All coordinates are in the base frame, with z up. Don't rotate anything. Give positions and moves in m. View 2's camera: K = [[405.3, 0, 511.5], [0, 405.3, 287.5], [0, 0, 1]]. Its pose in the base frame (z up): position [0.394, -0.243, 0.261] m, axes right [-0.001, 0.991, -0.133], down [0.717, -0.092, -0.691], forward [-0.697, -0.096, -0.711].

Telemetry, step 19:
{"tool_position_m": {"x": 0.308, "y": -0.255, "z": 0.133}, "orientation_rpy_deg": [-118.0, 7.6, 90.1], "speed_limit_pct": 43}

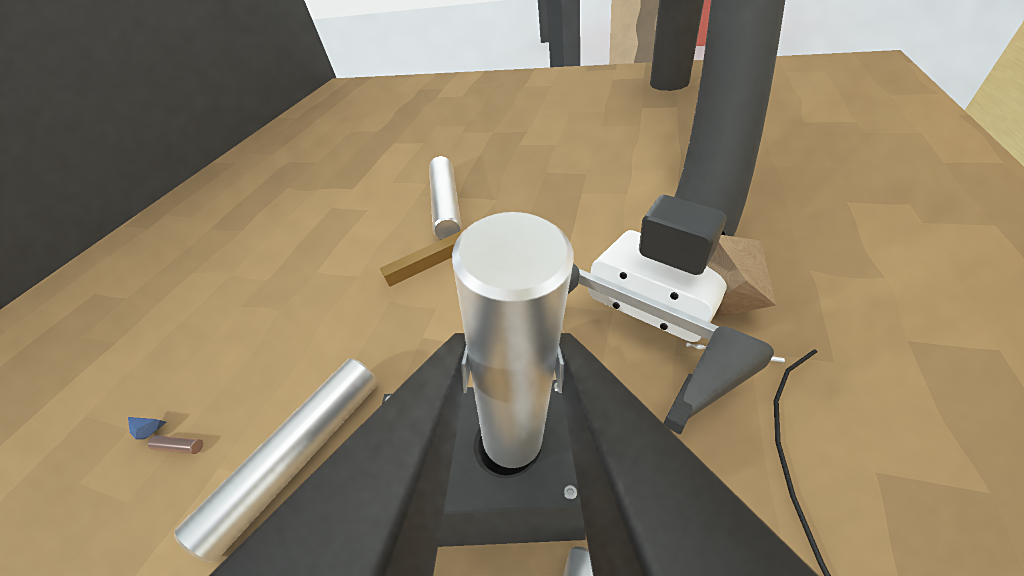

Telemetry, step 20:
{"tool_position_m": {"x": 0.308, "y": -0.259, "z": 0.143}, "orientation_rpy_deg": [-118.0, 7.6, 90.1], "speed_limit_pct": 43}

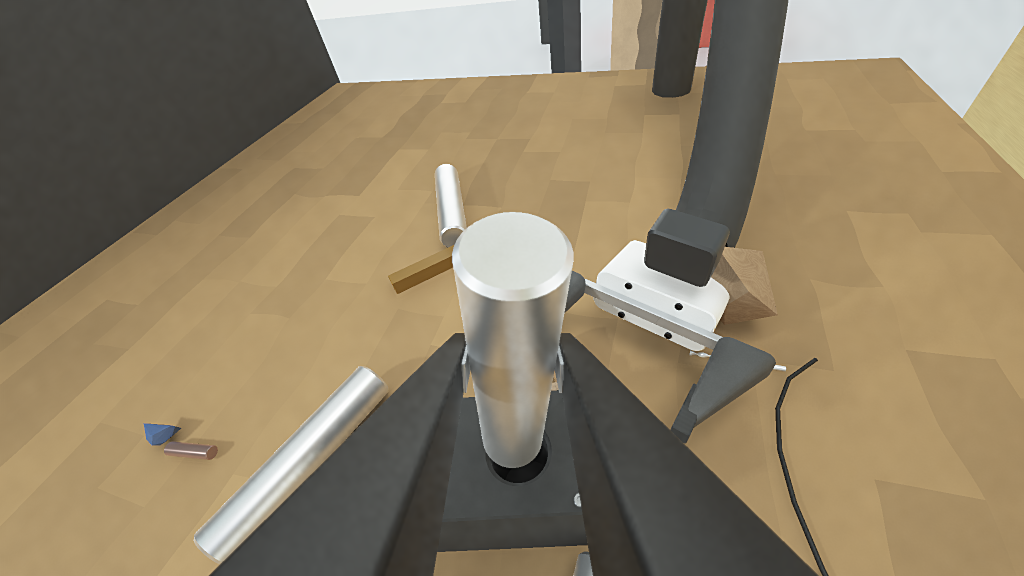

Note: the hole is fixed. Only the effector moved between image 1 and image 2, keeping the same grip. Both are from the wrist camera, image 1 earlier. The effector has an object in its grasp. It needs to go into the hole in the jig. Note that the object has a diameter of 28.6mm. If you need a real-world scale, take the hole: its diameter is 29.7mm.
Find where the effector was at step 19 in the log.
{"x": 0.308, "y": -0.255, "z": 0.133}
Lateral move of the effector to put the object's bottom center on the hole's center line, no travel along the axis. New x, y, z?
{"x": 0.309, "y": -0.258, "z": 0.143}
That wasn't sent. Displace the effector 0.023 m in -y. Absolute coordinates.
{"x": 0.308, "y": -0.282, "z": 0.143}
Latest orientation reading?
[-118.0, 7.6, 90.1]
